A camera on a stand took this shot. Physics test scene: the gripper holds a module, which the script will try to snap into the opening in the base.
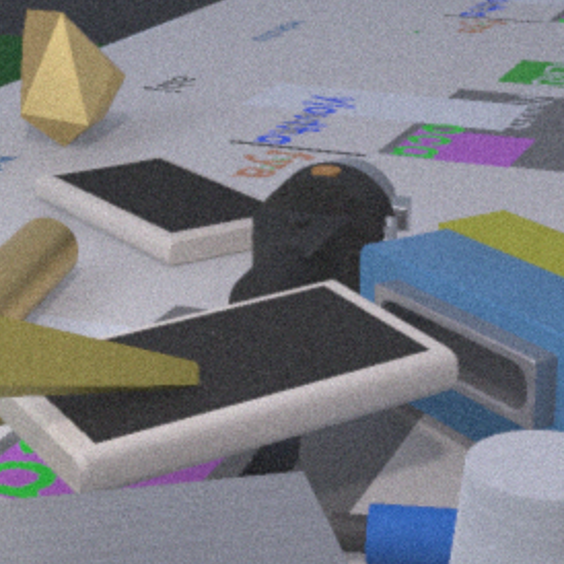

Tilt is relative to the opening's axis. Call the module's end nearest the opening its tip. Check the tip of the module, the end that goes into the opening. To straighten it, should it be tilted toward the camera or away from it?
Away from it

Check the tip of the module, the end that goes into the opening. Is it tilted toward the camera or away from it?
Toward the camera

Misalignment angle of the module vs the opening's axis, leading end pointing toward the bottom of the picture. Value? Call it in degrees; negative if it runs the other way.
-1

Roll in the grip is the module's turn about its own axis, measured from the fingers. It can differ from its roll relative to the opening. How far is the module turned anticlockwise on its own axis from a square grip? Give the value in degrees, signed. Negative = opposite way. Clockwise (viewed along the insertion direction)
-31

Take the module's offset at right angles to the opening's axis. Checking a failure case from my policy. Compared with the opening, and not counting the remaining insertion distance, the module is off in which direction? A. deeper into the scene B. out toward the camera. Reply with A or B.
A

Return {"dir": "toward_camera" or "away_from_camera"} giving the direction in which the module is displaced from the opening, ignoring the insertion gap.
{"dir": "away_from_camera"}

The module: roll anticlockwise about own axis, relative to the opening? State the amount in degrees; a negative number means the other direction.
-2

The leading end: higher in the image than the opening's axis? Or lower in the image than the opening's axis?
Higher

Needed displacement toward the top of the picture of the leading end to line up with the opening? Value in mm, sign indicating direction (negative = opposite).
-8
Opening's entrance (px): (448, 353)
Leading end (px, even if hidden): (392, 331)
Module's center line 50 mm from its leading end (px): (205, 381)
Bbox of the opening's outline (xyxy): [380, 302, 524, 410]
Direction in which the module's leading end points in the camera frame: [0.83, -0.15, 0.54]
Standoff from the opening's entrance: 11 mm
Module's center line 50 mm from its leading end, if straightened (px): (207, 375)
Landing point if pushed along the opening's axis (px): (428, 322)
